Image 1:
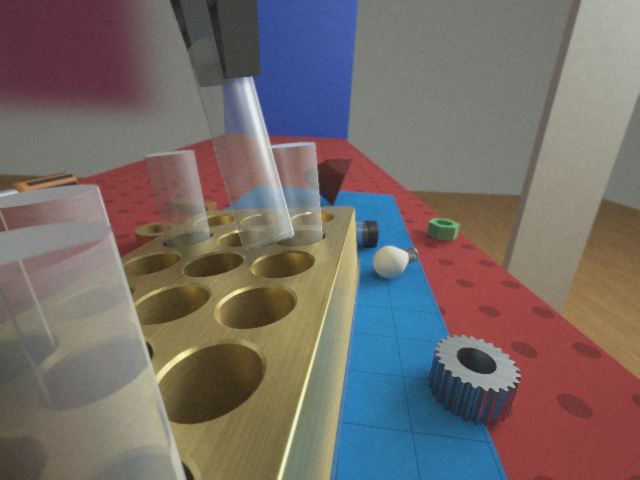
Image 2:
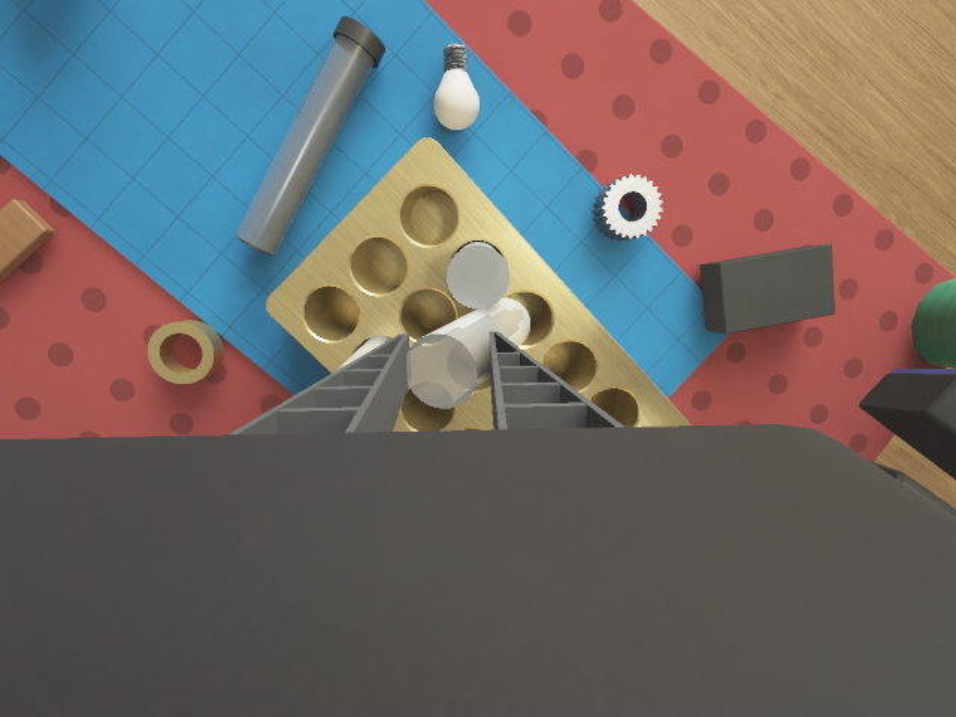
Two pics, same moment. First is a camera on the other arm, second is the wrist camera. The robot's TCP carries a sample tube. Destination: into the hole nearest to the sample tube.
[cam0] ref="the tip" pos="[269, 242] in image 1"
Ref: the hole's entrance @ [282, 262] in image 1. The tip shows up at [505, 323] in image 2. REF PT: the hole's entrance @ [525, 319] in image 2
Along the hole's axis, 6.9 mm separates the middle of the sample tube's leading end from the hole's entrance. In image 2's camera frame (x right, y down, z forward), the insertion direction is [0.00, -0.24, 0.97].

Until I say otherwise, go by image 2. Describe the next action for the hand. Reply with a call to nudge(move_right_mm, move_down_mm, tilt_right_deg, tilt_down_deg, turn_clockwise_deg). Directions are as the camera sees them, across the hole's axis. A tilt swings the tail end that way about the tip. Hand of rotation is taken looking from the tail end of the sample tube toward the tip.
nudge(9.4, -0.4, 17, -1, 0)
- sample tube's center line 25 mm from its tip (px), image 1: [254, 188]
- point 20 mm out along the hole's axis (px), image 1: [277, 218]
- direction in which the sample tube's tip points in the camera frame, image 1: [0.25, 0.96, 0.09]
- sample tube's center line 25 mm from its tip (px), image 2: [491, 333]
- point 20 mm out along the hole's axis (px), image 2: [529, 327]
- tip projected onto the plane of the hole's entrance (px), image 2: [505, 320]
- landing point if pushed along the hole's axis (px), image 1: [271, 257]

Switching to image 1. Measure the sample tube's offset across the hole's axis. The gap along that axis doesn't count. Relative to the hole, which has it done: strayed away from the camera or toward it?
away

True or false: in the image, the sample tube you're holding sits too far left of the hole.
True

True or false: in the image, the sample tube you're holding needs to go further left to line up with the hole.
False
